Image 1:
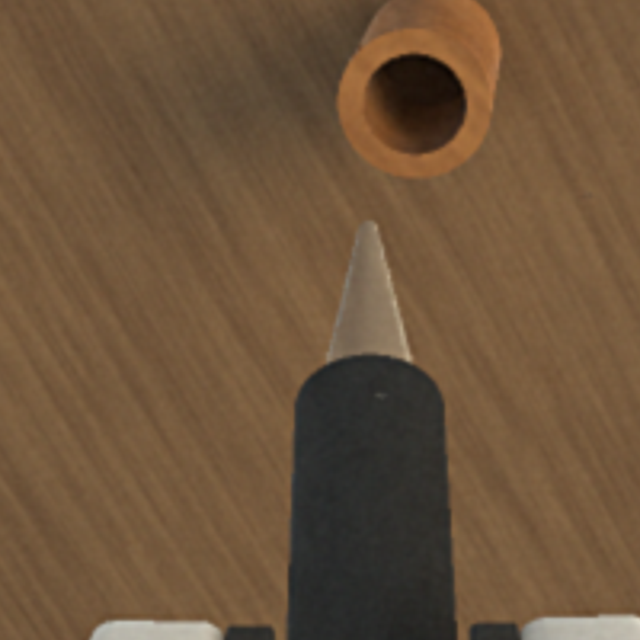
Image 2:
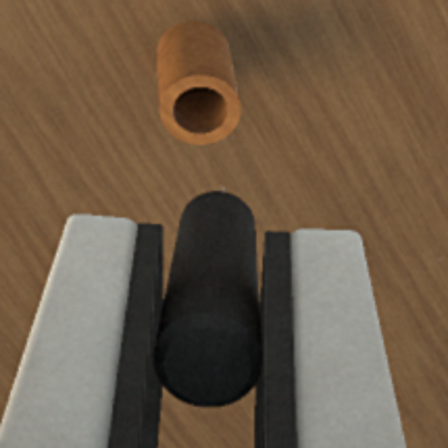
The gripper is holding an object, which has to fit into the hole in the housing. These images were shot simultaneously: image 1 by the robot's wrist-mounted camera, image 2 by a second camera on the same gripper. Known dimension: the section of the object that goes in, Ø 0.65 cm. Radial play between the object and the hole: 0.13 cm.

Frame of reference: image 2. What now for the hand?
Swing the object's tail end 3.2° right and 19.3° away from the camera, pivoting on its tip. Shift the object 1.4 mm left and 2.1 mm away from the camera. Then slide it straight in.
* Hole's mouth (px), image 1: (414, 104)
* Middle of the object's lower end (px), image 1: (368, 227)
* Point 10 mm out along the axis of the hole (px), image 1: (404, 133)
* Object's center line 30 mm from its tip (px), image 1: (370, 533)
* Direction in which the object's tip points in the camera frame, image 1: [-0.03, -0.63, 0.77]
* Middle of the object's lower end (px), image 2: (220, 189)
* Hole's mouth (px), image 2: (200, 110)
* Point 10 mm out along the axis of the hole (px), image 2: (204, 140)
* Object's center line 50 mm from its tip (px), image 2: (211, 307)
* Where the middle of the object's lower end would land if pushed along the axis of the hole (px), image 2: (207, 98)
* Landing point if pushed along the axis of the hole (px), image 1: (402, 129)
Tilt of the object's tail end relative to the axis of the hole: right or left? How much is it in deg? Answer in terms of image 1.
Right, 5.8°
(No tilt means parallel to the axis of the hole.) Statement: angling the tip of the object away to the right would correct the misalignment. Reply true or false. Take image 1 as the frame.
true
